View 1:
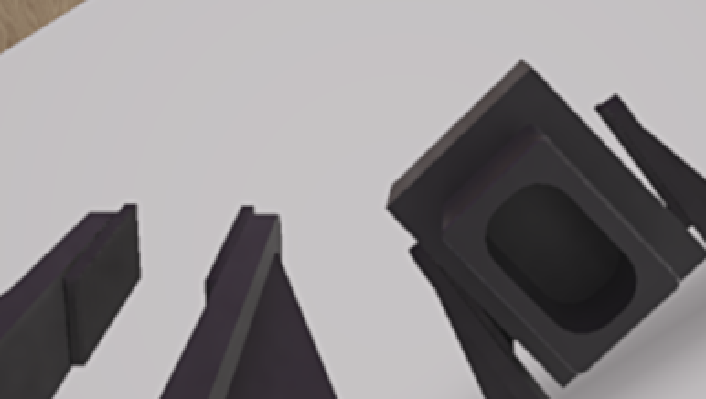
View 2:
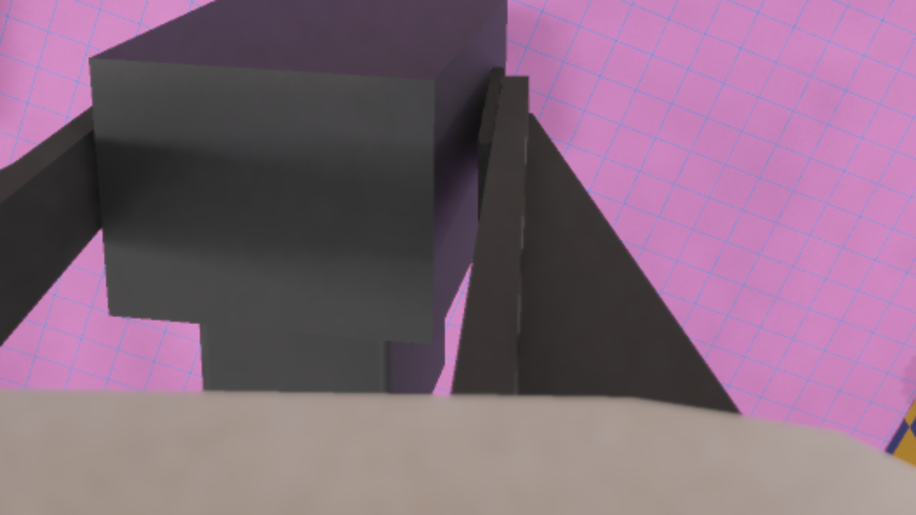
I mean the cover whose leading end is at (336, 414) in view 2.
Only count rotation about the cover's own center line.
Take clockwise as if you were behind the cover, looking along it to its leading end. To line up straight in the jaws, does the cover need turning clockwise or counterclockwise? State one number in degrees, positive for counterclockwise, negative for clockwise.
6.7
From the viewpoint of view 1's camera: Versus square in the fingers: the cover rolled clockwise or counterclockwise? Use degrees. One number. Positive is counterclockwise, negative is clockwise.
6.7
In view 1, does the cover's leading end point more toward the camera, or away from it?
Toward
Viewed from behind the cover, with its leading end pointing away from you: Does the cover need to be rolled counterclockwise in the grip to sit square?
Yes
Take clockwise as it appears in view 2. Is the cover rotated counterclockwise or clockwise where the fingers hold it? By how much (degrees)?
Clockwise, 6.7 deg
